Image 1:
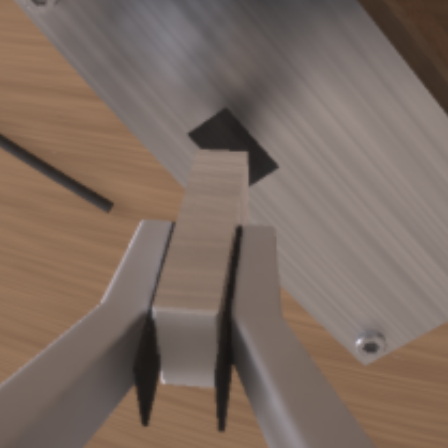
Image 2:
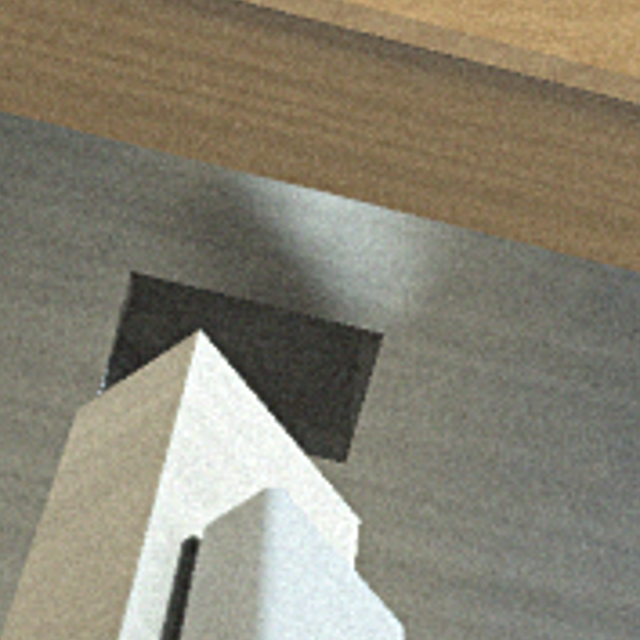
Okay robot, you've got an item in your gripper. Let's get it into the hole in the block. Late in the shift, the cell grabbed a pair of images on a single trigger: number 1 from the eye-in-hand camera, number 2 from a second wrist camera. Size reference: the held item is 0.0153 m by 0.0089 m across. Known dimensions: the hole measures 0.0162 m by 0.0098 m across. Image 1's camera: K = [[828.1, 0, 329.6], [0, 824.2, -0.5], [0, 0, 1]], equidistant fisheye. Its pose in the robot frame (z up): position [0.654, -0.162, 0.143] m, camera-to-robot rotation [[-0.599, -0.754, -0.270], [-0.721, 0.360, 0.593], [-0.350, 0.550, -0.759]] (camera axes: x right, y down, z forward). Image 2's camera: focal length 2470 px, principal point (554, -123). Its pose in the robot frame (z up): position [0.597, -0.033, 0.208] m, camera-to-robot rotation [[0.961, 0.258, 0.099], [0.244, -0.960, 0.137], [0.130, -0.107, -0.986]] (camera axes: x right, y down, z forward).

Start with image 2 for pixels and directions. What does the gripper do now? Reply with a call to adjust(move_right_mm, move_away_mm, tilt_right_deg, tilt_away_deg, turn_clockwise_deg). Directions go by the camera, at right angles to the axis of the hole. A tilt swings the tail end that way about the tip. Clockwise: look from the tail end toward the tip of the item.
adjust(0.0, 0.8, 0, 1, -39)
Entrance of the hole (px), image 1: (233, 150)
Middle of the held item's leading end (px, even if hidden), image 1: (223, 185)
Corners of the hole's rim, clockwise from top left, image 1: (186, 134), (226, 106), (280, 167), (240, 192)
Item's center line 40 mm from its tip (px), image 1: (190, 340)
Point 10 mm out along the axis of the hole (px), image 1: (228, 178)
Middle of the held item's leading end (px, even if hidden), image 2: (220, 461)
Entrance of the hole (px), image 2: (239, 369)
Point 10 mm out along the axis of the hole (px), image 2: (220, 456)
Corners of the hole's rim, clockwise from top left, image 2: (131, 270), (384, 333), (345, 464), (96, 404)
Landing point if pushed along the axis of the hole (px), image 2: (242, 357)
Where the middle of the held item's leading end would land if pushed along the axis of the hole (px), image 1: (230, 153)

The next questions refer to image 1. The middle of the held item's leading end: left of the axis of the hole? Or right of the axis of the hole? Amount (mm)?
Left, 1 mm
